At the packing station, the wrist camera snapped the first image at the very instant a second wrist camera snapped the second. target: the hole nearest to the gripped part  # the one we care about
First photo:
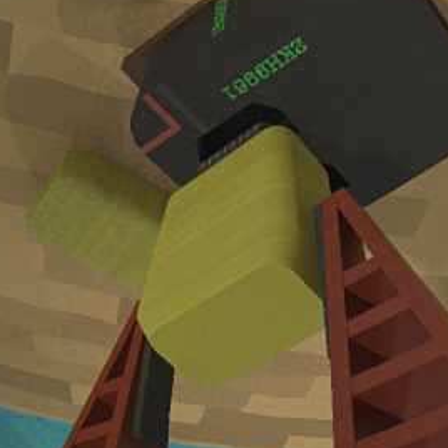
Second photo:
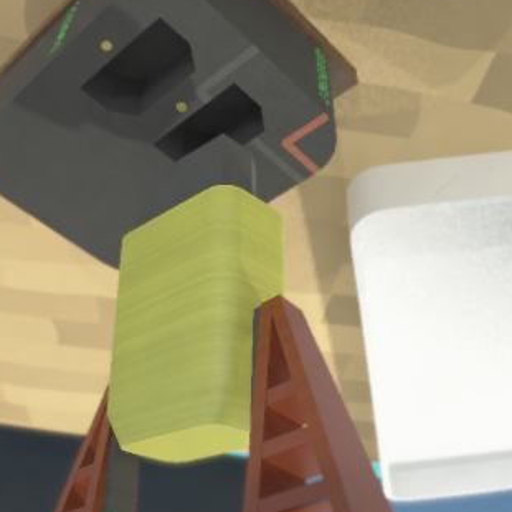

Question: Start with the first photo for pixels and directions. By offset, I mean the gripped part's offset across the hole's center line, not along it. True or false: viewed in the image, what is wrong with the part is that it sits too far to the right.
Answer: True

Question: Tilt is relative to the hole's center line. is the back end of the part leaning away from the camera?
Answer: no

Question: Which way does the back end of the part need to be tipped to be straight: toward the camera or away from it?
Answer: The back end needs to be tipped away from the camera.

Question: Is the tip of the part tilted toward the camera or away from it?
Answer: away

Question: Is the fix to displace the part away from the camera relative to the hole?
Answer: Yes
